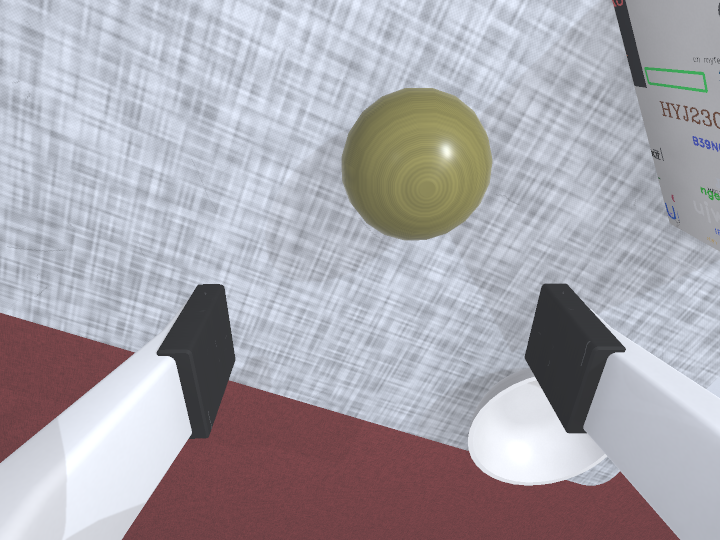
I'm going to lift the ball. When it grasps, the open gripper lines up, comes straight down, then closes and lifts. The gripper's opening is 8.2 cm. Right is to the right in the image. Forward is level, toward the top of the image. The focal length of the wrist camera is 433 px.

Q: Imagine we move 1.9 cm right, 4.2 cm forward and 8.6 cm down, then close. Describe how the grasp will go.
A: It's held firmly, and lifts cleanly.

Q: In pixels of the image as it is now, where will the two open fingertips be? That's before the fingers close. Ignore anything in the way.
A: [314, 111] and [517, 113]

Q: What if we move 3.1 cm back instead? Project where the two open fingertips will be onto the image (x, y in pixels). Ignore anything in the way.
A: [245, 409] and [513, 406]

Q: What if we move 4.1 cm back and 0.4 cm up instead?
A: [246, 440] and [512, 437]

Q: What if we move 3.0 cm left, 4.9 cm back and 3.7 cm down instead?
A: [192, 373] and [399, 371]

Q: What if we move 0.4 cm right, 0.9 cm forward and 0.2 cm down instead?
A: [243, 290] and [549, 289]
